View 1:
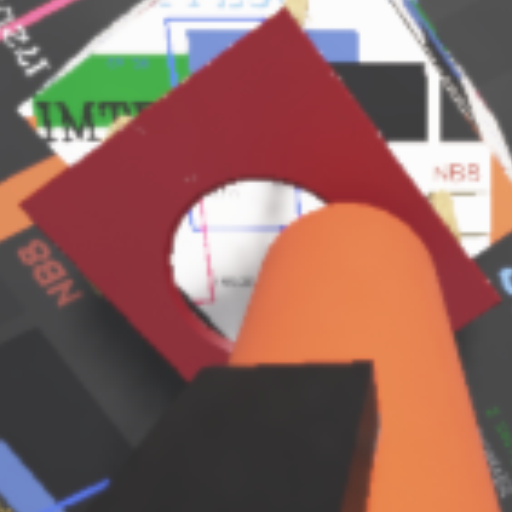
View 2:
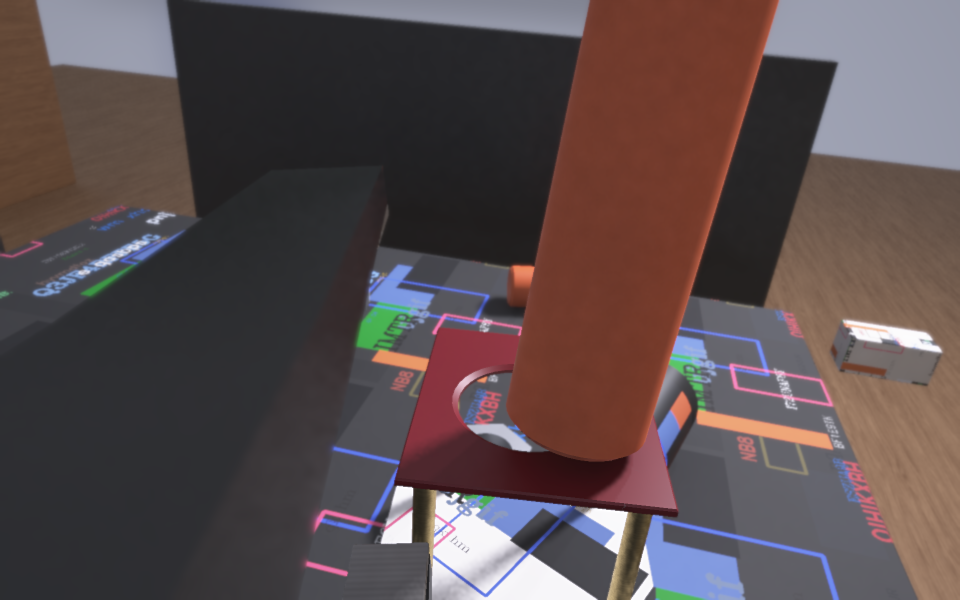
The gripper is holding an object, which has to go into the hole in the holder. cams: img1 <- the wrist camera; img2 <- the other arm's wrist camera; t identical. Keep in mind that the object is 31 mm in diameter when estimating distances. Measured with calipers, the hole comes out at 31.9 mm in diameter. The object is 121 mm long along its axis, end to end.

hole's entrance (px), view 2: (525, 403)
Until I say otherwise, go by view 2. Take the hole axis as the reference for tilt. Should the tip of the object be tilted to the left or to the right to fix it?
The tip should be tilted to the right.
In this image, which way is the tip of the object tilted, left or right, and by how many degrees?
Left, 4 degrees
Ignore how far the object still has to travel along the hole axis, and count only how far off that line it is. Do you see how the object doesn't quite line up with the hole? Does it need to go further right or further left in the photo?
It needs to go further left.
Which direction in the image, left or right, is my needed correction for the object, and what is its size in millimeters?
Left, 12 mm
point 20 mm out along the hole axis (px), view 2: (534, 330)
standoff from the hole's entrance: 3 mm
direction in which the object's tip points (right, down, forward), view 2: [-0.16, 0.92, 0.36]
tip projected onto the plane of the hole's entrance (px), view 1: (349, 282)
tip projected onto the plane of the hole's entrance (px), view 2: (571, 436)
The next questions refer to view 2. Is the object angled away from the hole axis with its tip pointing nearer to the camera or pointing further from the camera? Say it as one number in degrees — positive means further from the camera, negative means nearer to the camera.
-7
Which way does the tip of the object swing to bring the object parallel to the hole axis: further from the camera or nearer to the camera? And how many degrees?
further, 7 degrees
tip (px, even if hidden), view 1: (349, 289)
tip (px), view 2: (573, 424)
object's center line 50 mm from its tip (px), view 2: (629, 203)
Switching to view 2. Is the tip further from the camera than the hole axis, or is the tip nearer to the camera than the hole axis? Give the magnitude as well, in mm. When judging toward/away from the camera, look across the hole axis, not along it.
nearer, 9 mm
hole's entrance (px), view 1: (265, 271)
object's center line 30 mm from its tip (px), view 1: (347, 341)
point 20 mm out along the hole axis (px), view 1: (255, 318)
